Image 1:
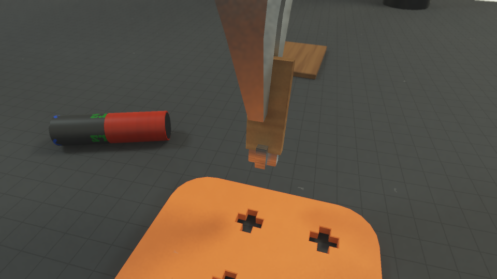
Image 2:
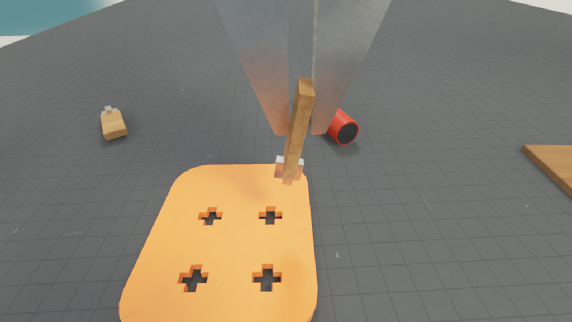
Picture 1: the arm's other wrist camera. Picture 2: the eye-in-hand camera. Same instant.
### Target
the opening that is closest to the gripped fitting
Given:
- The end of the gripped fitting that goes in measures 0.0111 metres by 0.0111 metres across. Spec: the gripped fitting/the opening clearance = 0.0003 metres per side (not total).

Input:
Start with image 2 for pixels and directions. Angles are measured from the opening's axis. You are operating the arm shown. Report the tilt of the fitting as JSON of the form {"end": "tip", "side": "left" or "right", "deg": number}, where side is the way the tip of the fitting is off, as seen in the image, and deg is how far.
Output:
{"end": "tip", "side": "left", "deg": 10.0}
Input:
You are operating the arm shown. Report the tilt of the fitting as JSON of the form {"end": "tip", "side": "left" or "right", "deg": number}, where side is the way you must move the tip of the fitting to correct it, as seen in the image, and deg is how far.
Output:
{"end": "tip", "side": "right", "deg": 10.0}
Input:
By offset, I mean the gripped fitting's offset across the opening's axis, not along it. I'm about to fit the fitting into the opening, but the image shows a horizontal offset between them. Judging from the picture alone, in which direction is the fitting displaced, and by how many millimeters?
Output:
Right, 8 mm.
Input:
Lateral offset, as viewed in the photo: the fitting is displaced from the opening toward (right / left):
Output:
Right
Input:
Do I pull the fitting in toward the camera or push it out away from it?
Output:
Push it out away from the camera, 3 mm.
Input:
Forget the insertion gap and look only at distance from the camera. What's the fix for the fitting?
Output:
Move it away from the camera.
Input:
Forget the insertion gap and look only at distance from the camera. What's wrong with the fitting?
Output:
Too close to the camera.
